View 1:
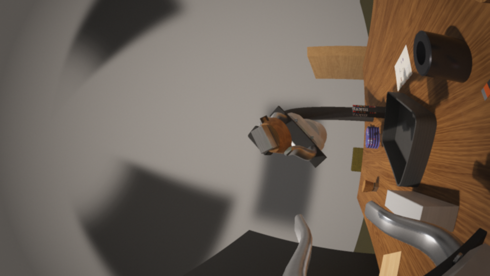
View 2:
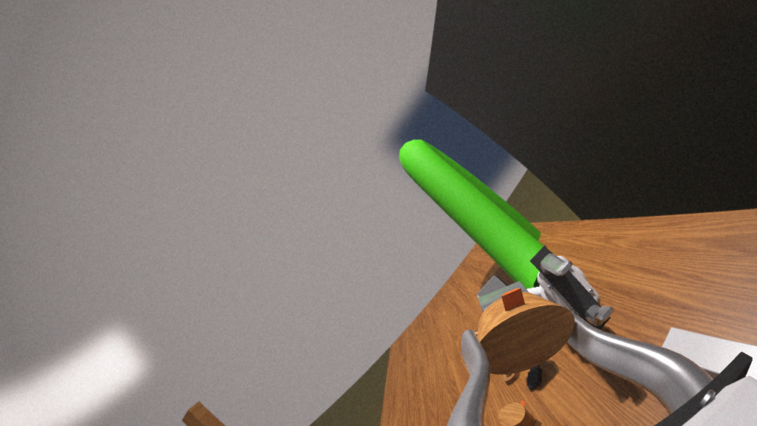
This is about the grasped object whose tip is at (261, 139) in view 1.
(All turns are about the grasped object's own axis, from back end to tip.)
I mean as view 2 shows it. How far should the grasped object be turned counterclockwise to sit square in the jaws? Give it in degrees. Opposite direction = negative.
-18

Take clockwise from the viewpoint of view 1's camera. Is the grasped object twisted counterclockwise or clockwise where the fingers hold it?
Clockwise

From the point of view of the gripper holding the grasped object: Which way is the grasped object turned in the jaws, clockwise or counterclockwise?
Counterclockwise
